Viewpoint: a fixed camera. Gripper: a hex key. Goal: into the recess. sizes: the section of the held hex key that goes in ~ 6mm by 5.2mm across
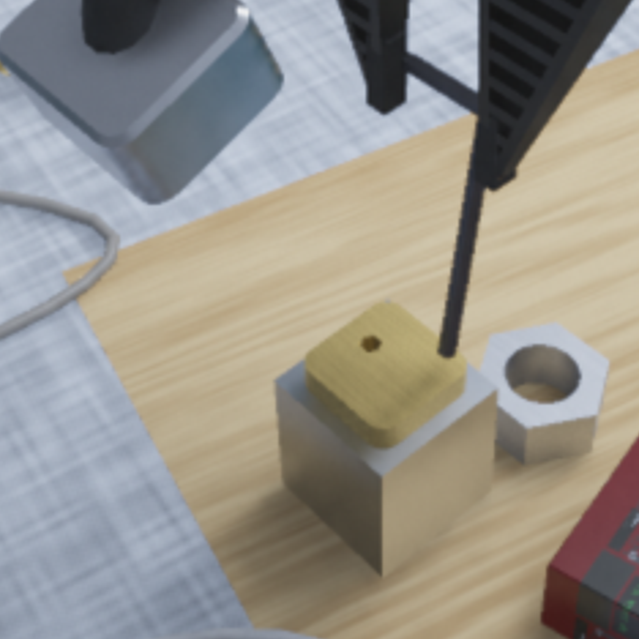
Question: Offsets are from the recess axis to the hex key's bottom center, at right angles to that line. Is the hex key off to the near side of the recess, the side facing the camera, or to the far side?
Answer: near
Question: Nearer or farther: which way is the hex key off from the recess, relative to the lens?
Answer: Nearer
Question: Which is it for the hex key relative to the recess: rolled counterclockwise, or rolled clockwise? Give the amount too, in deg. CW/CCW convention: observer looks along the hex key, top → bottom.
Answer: Hard to tell from this view: probably between 5° clockwise and 36° counterclockwise. A closer look or another angle would help.
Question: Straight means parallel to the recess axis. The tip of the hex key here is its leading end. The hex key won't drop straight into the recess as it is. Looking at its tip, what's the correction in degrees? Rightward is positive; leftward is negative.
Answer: +6°
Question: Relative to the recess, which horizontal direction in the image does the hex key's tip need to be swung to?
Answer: Right
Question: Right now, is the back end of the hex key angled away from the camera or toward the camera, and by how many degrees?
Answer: Away from the camera, 9 degrees
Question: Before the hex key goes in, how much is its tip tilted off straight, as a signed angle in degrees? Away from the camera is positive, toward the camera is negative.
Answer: -9°
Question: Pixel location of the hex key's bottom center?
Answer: (446, 353)
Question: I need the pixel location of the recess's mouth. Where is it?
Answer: (370, 343)
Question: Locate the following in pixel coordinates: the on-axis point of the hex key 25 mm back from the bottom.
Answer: (458, 286)
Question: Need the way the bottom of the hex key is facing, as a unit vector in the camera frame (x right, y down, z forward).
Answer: [-0.03, 0.81, 0.58]
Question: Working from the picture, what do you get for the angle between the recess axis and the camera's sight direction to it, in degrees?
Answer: 39
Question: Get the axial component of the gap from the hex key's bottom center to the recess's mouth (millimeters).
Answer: 6.9
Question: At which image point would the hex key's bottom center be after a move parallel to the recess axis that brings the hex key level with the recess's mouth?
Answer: (446, 368)
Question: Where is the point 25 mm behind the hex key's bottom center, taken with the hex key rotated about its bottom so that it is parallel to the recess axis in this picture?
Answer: (448, 296)
